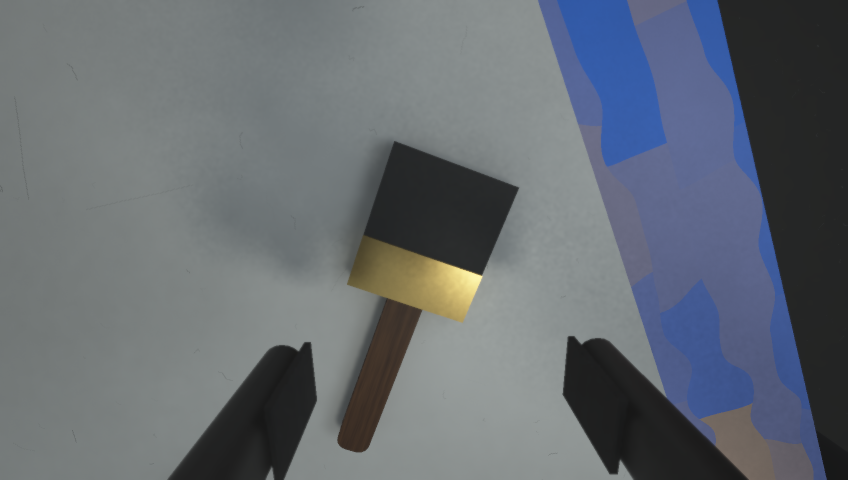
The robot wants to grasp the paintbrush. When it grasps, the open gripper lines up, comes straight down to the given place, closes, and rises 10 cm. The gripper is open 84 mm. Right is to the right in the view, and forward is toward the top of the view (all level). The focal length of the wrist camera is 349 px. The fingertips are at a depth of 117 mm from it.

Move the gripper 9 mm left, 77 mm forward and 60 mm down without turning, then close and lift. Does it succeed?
No.
